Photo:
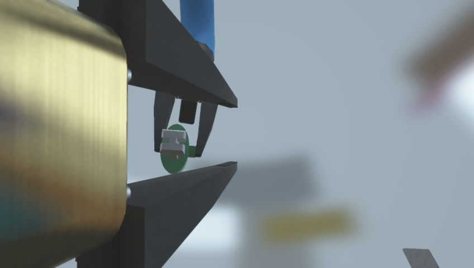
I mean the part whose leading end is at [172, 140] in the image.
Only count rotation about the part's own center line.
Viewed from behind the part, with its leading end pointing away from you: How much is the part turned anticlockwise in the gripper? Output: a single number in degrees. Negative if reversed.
-4

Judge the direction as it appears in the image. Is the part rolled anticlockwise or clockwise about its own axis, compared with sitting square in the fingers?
anticlockwise
